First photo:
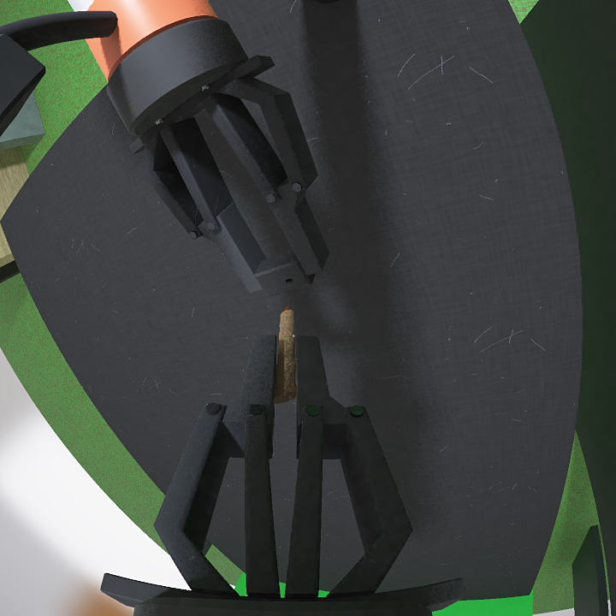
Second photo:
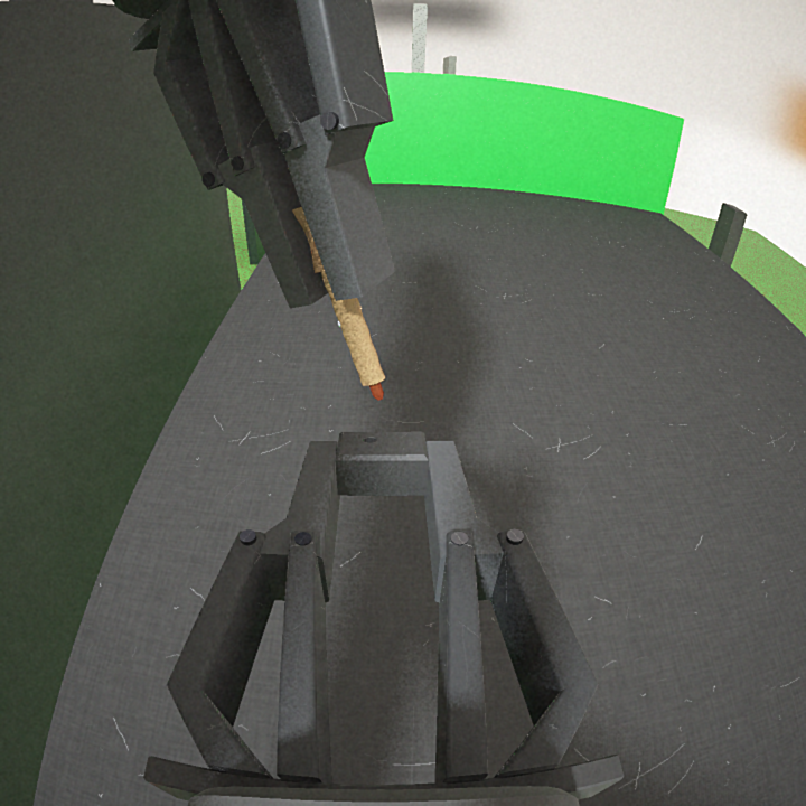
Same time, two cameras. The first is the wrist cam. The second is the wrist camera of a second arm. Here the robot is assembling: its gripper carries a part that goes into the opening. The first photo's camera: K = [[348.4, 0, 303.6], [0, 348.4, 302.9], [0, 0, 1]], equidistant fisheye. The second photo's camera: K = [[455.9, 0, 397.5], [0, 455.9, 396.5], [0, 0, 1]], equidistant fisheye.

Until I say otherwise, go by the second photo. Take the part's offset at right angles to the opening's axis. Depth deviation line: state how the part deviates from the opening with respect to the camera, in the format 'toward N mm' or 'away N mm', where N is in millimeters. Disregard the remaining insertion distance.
away 10 mm
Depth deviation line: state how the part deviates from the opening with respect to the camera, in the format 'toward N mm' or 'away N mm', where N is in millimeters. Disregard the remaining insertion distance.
away 10 mm
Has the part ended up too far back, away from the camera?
Yes
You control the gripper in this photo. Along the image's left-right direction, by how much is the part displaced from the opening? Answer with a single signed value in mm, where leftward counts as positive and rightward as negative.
-4 mm
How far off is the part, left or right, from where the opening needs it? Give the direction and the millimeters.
4 mm right
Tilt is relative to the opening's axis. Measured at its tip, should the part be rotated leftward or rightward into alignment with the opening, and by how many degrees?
Leftward, 17°
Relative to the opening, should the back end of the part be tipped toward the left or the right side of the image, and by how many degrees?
Toward the right side, 17 degrees
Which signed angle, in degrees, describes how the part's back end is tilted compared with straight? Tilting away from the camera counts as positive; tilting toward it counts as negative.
-2°
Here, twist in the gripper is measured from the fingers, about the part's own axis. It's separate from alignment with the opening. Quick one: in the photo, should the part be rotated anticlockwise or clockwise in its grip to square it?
It should be rotated clockwise in its grip.
